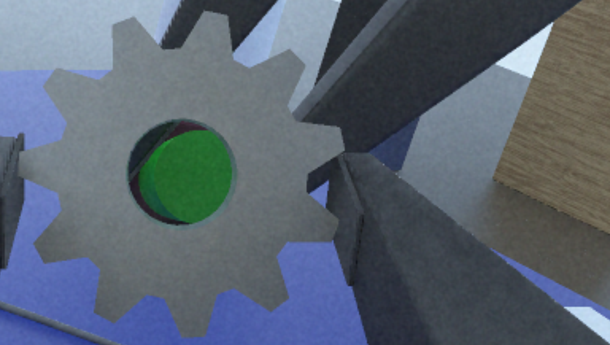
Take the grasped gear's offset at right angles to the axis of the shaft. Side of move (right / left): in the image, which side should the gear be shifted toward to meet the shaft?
Right
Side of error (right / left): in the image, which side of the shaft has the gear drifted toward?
Left
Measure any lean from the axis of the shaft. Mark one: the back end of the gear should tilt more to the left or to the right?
right
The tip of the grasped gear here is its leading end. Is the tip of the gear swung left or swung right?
It's swung right.
